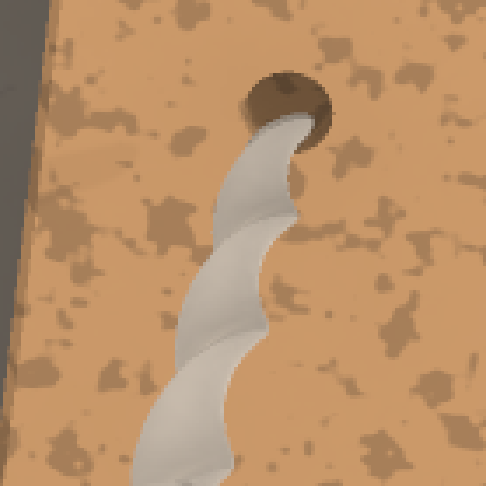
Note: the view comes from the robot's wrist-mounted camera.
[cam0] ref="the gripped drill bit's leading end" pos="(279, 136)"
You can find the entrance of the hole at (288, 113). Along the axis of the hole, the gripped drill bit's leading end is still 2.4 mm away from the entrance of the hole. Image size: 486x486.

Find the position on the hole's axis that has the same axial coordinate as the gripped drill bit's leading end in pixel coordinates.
(281, 136)
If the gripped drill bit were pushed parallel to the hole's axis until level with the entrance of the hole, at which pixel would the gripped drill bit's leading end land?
(285, 113)
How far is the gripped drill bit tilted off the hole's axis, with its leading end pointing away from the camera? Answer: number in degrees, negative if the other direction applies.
0
